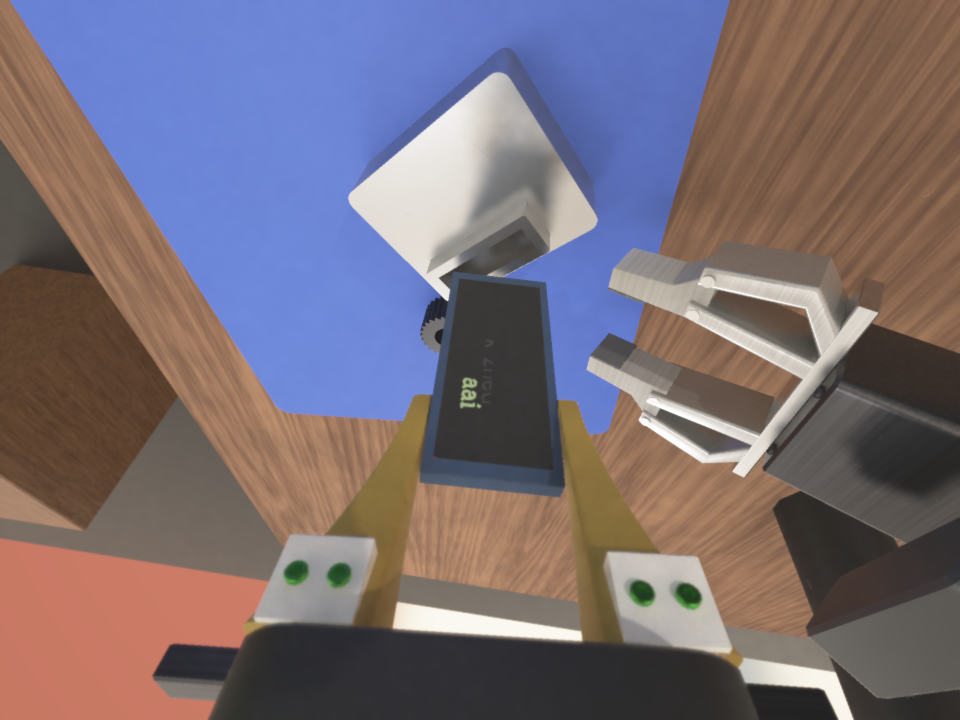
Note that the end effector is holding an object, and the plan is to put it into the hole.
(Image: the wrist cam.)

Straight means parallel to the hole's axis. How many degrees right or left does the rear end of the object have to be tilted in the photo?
3° left.
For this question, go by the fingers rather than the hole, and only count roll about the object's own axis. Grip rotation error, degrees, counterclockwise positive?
-6°
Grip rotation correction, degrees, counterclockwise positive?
+6°
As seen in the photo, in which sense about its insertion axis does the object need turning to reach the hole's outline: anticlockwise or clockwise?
anticlockwise
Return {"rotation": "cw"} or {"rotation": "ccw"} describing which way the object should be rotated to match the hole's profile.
{"rotation": "ccw"}
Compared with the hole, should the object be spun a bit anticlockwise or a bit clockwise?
anticlockwise
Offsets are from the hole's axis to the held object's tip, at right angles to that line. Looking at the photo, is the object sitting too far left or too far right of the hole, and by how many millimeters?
Too far right, 7 mm
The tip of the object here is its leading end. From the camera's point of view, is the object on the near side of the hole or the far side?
The far side.
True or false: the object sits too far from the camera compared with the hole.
True
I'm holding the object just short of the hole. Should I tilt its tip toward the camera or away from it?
Toward the camera.
